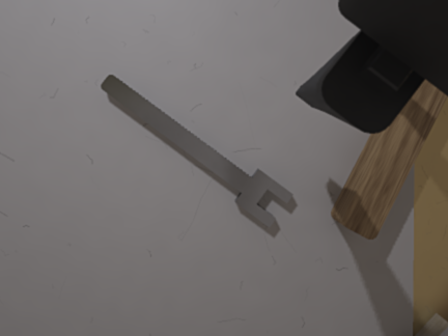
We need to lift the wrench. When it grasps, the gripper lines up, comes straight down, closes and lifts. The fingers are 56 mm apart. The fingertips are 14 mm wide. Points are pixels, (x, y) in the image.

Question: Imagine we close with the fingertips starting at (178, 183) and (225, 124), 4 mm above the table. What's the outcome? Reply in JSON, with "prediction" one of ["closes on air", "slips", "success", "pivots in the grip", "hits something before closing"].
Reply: {"prediction": "success"}
